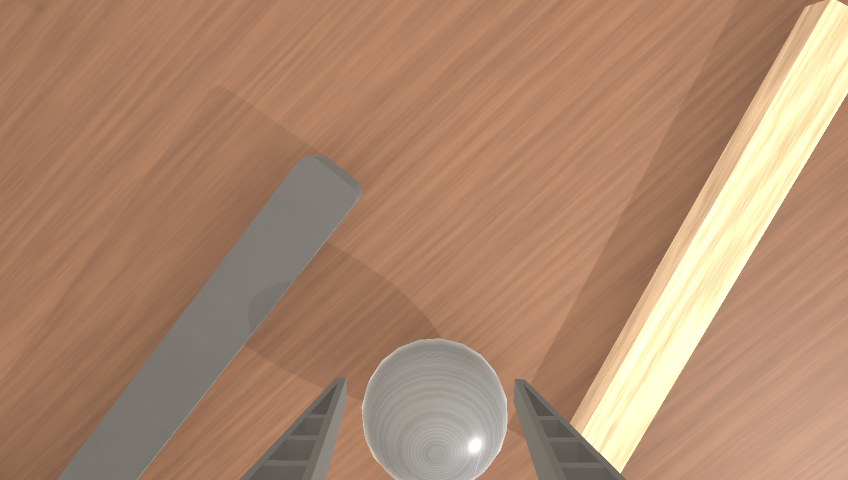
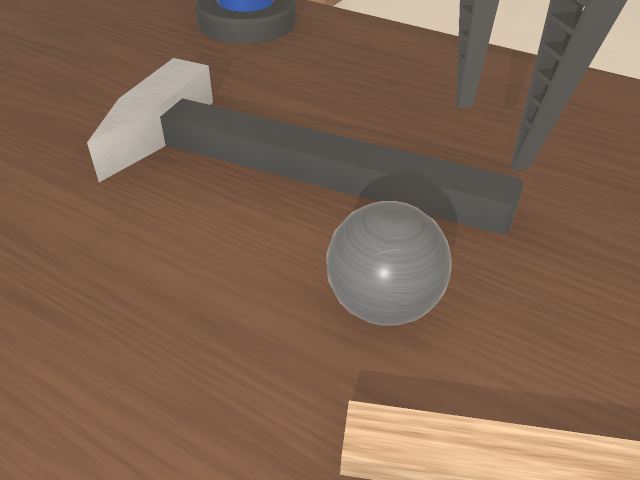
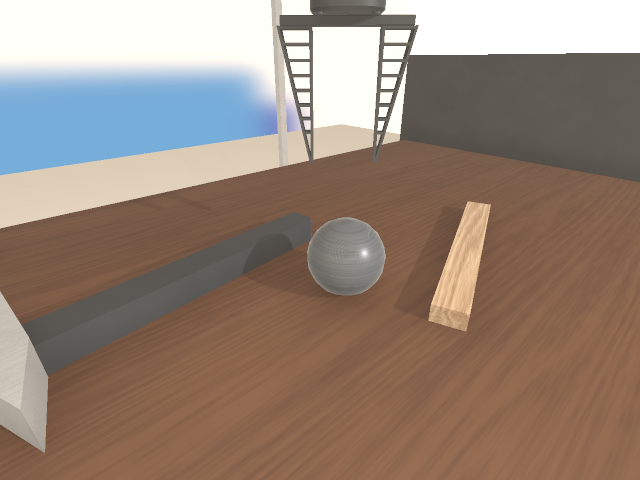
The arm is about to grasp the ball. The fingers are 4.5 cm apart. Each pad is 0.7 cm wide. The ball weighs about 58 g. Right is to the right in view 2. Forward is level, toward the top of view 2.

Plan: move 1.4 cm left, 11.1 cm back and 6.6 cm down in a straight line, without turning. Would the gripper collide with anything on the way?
No
